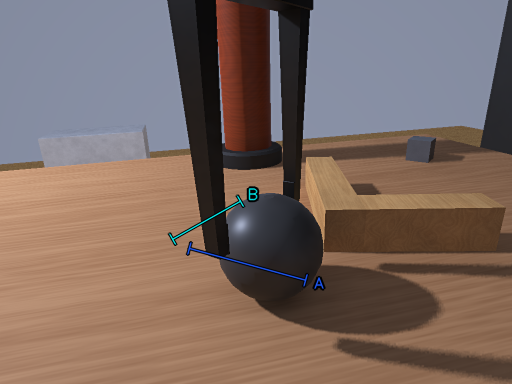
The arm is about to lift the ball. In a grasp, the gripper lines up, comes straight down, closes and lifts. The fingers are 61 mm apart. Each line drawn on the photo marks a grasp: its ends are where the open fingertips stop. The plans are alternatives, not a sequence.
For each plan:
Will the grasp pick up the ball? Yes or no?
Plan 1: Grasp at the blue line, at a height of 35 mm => No
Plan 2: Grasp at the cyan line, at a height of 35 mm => No
